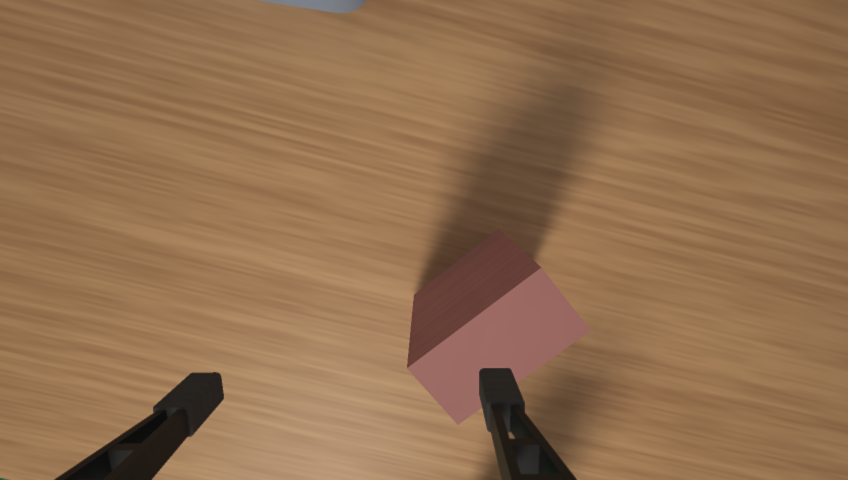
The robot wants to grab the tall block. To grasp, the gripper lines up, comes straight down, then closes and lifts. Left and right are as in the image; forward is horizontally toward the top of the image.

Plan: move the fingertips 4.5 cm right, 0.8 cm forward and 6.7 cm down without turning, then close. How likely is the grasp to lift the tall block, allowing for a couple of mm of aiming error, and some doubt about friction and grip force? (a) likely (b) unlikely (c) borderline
b

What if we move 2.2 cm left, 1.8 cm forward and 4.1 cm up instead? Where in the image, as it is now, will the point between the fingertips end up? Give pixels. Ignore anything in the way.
(177, 420)

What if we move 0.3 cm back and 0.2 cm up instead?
(350, 397)

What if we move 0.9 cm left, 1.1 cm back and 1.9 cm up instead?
(300, 465)

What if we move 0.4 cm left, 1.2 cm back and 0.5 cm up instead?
(335, 433)

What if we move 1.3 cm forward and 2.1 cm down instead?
(361, 312)

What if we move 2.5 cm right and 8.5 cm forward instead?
(440, 71)
